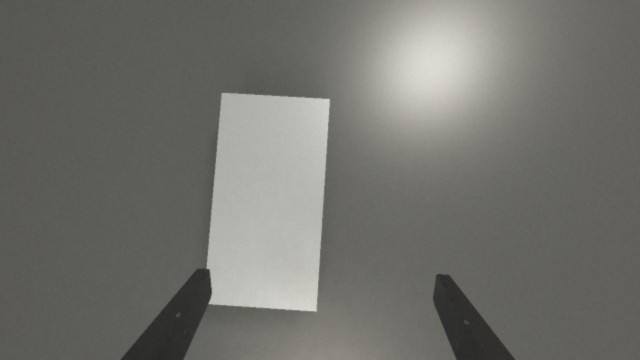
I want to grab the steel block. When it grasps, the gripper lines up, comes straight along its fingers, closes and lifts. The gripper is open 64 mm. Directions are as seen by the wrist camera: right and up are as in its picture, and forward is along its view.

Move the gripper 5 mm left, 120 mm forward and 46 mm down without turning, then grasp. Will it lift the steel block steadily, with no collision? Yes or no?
No

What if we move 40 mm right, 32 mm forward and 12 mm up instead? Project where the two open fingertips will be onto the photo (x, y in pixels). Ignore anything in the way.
(343, 226) and (516, 230)

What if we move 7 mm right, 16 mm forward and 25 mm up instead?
(246, 193) and (441, 197)

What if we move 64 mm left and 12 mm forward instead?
(23, 271) and (222, 275)

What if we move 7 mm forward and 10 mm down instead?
(217, 309) and (427, 315)
